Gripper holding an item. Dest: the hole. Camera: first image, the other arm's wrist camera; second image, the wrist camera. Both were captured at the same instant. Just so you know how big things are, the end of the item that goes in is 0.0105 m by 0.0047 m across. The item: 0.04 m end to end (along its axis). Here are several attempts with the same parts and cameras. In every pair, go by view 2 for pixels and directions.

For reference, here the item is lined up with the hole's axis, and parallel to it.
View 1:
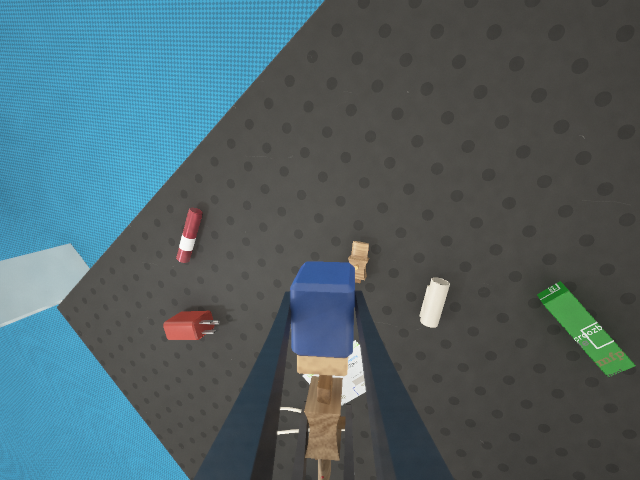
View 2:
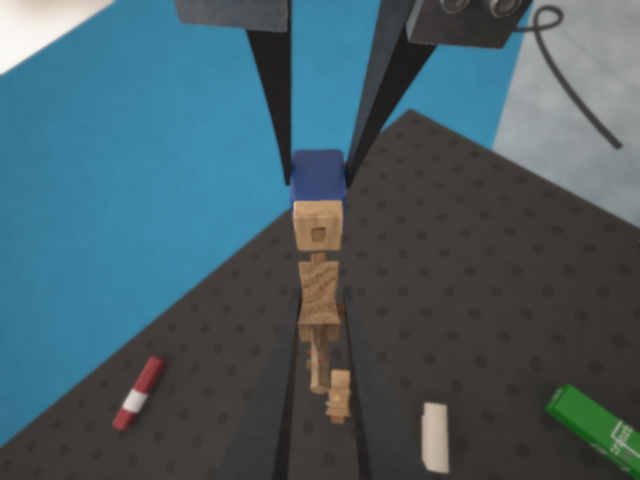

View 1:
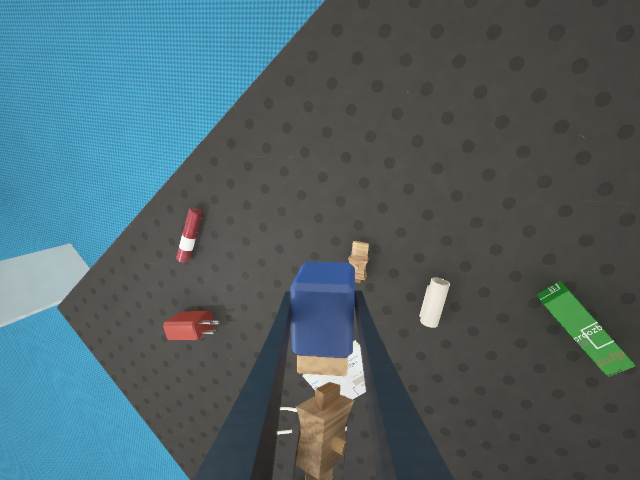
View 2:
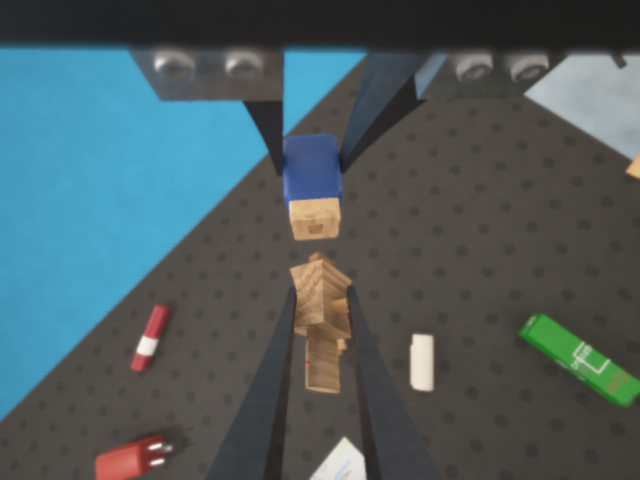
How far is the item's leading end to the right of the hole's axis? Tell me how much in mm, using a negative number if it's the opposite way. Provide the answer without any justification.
1.1
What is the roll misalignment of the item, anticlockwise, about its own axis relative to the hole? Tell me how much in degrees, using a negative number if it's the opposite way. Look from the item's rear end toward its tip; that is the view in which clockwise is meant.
31
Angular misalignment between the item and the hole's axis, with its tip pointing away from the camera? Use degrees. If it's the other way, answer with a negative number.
14
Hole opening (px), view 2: (316,229)
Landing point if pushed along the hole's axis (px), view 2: (319,227)

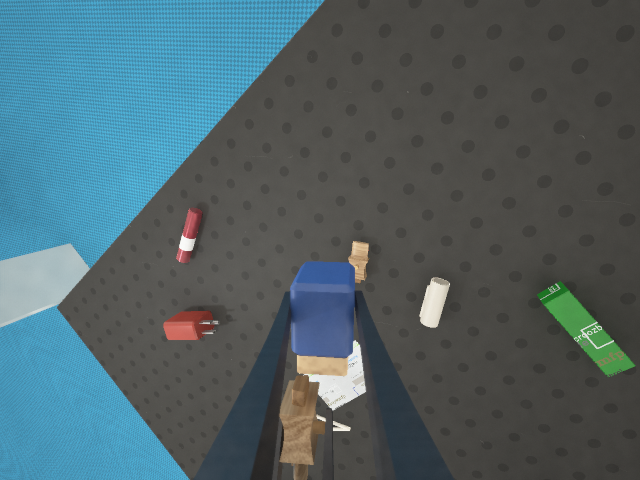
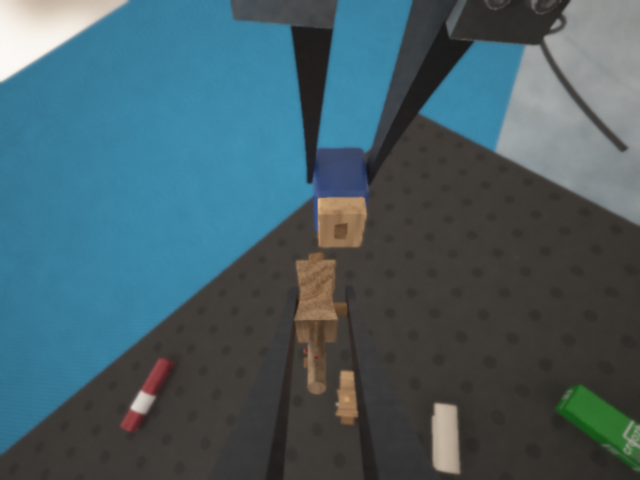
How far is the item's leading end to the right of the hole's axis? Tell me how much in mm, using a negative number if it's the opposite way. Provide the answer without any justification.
-8.8
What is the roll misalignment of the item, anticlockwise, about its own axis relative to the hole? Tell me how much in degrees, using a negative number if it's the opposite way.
0
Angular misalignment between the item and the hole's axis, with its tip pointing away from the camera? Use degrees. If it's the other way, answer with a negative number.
3
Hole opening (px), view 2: (341,231)
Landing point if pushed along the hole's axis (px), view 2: (316,232)
